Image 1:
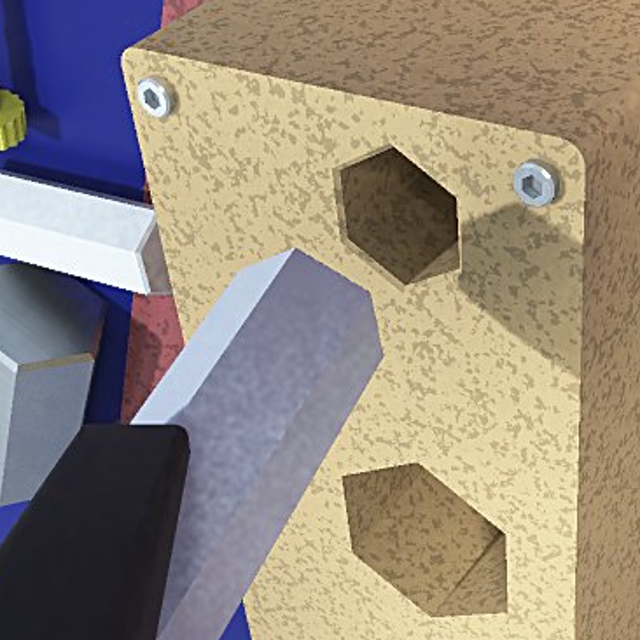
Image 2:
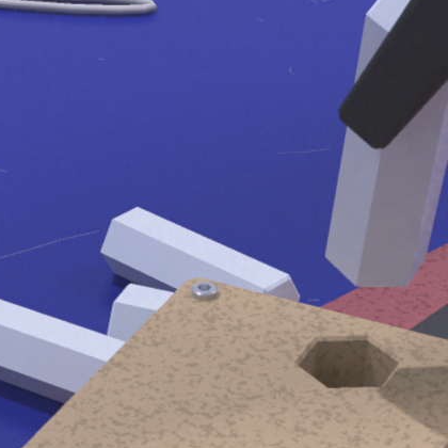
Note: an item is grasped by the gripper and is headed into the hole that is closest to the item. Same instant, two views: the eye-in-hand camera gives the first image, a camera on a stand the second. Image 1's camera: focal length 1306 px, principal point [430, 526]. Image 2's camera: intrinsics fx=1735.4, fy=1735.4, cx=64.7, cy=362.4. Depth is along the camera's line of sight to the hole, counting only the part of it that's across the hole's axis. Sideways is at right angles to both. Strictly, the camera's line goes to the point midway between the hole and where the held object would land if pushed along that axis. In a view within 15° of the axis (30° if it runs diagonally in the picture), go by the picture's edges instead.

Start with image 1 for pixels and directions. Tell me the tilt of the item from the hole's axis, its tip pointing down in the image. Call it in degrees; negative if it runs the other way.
-11

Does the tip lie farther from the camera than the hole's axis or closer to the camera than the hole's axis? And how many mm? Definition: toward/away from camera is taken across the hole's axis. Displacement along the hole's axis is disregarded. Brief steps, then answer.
Image 1: tip at [314, 309], hole at [397, 221]
Image 2: tip at [374, 260], hole at [348, 361]
Let g be the gap along the axis, d the offset away from image 1's camera, and s the offset downward in image 1
s ≈ 1.2 mm
In image 1 it looks 12.8 mm out along the axis: 0.7 g + 0.72 d = 12.8
In image 2 it looks 18.2 mm out along the axis: 0.84 g - 0.24 d - 0.49 s = 18.2
Solving: g = 21.5 mm, d = -3.1 mm
Answer: Closer, 3.1 mm
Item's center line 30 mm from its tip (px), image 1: [182, 514]
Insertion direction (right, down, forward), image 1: [0.51, -0.61, 0.61]
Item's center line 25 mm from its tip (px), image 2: [396, 147]
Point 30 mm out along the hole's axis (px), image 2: [359, 217]
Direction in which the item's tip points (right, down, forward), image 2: [-0.02, 0.72, 0.70]
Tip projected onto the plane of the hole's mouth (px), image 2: [366, 361]
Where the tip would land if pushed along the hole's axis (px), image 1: [417, 217]

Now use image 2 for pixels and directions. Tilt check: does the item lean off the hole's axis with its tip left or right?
Left

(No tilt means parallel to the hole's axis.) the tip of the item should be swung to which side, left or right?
right
